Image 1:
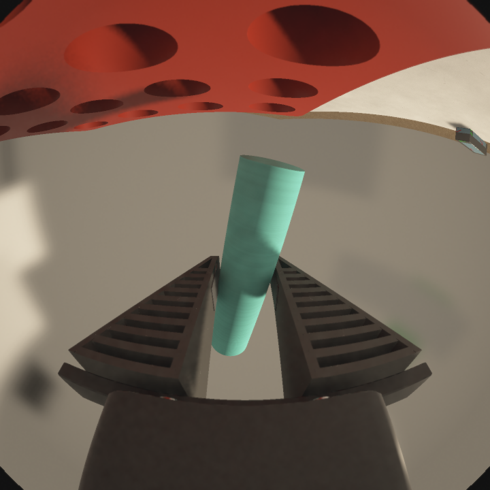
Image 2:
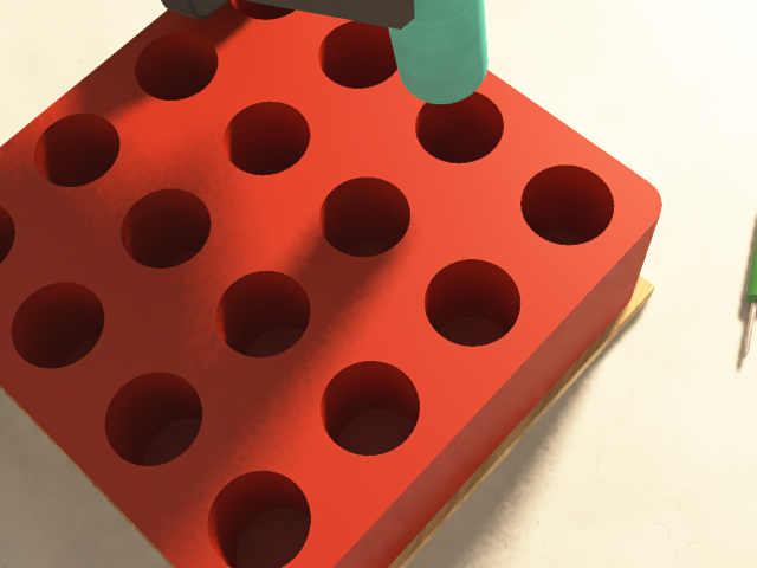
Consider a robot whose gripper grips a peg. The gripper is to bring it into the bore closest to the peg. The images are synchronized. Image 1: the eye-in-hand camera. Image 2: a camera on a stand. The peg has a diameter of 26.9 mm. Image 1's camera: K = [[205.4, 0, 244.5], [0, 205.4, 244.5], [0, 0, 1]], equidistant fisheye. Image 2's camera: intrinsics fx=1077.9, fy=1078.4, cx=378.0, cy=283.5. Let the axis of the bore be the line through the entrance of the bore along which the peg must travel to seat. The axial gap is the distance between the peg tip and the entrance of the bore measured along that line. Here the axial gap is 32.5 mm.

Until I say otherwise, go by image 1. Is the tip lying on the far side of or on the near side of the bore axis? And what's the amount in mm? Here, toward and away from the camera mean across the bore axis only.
near side, 4.2 mm

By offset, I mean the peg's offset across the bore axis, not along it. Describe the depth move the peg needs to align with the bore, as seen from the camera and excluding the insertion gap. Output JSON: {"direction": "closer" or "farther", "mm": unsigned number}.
{"direction": "farther", "mm": 4.2}

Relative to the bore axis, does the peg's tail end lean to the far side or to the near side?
far side

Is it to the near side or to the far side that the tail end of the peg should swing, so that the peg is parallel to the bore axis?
near side

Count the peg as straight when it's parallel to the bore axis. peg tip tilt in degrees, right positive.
9

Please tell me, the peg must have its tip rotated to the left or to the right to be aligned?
To the left.

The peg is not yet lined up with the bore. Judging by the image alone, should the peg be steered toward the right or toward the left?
Toward the right

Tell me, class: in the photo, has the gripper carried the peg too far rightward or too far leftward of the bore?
It has carried it too far leftward.
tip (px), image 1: (272, 162)
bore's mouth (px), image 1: (283, 89)
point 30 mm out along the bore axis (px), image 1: (279, 156)
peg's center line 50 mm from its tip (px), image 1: (248, 263)
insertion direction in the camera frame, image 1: [0.04, -0.89, -0.46]
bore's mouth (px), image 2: (459, 125)
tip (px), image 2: (443, 63)
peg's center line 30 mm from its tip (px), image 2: (434, 8)
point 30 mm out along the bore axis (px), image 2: (459, 69)
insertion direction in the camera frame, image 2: [0.07, 0.43, 0.90]
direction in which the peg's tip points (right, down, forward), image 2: [0.13, 0.30, 0.94]
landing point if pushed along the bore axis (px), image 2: (444, 125)
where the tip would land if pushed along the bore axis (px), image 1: (277, 86)
